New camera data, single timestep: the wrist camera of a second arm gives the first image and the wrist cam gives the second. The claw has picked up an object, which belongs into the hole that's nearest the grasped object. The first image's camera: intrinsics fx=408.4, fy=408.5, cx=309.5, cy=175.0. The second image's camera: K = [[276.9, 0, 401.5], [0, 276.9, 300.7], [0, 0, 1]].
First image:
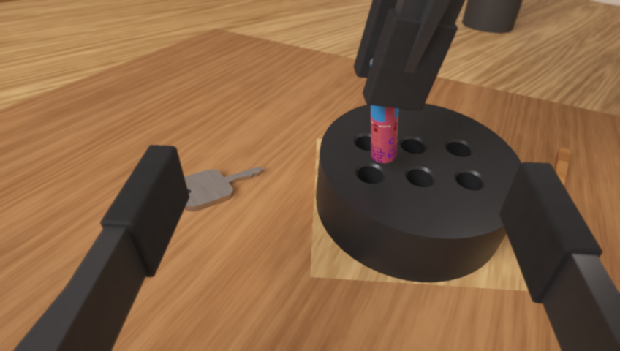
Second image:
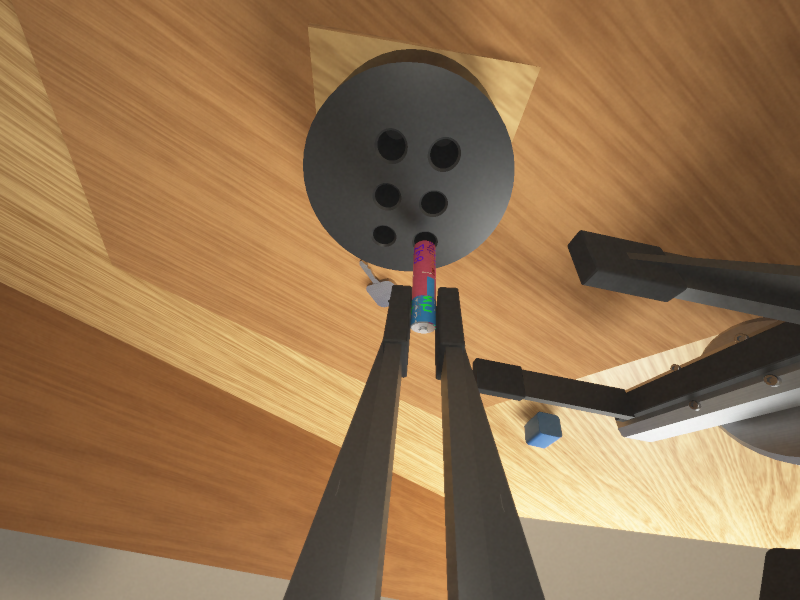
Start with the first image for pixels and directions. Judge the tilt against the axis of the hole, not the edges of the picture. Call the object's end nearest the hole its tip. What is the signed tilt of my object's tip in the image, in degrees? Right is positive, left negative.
9°

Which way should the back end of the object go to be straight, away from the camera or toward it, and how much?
Away from the camera, 4 degrees.

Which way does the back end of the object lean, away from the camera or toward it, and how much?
Toward the camera, 4 degrees.

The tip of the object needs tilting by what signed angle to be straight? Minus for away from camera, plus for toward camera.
+4°

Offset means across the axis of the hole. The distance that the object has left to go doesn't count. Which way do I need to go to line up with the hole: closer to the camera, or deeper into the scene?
Closer to the camera.

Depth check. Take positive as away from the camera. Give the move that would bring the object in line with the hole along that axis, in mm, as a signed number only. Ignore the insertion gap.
-1.5

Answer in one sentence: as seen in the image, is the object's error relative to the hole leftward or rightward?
Its error is rightward.
